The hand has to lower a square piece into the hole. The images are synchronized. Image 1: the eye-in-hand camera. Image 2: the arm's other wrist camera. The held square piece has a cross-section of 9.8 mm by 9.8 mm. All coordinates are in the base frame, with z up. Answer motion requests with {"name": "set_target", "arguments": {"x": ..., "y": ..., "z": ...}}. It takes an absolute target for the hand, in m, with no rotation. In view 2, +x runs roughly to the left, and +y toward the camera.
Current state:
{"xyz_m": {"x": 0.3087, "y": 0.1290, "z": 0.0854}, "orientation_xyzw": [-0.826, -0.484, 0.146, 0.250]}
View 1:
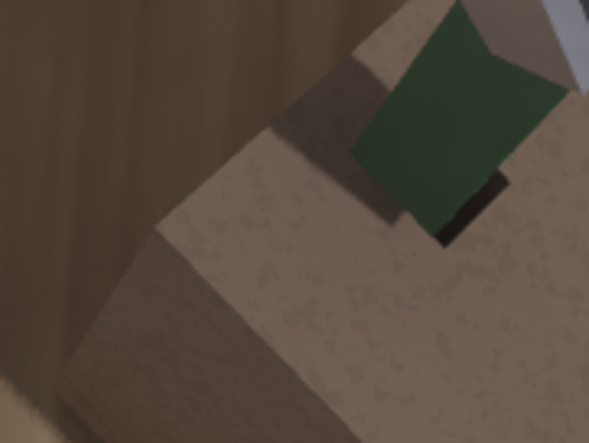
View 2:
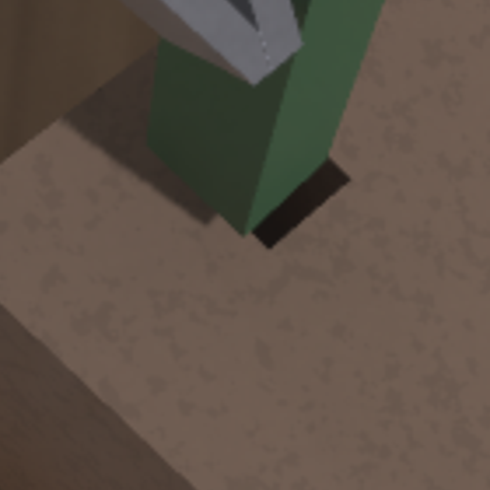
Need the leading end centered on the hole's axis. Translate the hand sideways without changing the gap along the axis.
{"name": "set_target", "arguments": {"x": 0.3061, "y": 0.1276, "z": 0.0854}}
